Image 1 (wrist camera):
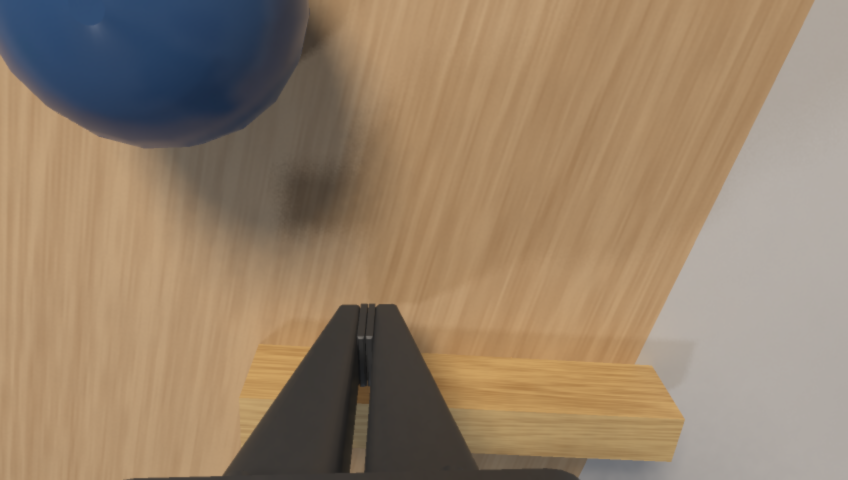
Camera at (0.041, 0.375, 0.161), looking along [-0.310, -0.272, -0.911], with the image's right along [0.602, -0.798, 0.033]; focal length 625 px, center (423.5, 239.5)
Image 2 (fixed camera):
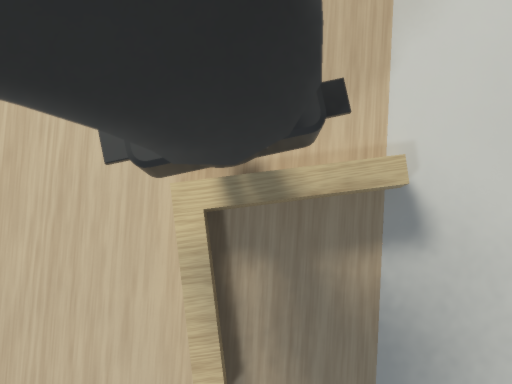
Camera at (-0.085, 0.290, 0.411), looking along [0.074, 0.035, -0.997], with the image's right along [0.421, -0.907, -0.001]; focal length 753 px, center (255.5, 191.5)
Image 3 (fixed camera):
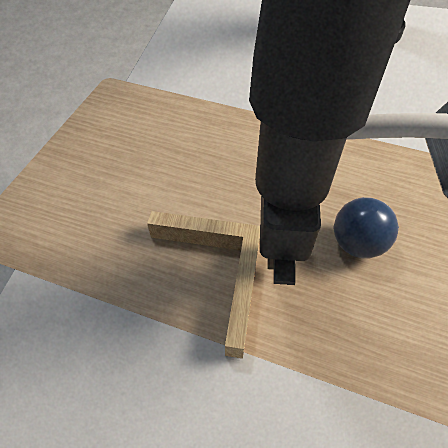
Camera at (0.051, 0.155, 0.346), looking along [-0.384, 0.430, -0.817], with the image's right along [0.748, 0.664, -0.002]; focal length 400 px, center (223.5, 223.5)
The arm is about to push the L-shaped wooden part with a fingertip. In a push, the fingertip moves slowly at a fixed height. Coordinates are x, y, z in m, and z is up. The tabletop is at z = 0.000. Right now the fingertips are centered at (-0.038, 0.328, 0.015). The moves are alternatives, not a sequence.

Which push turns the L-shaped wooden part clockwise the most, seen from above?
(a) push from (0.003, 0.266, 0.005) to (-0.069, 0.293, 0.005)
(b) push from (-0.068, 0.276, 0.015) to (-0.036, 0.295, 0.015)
(a)

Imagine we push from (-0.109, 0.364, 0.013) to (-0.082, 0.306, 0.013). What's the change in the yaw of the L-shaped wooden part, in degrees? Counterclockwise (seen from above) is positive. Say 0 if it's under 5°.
0

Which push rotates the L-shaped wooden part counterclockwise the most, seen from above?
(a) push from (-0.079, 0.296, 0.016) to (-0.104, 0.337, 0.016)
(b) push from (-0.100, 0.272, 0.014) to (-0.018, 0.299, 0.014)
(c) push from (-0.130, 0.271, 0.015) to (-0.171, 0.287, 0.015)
(b)
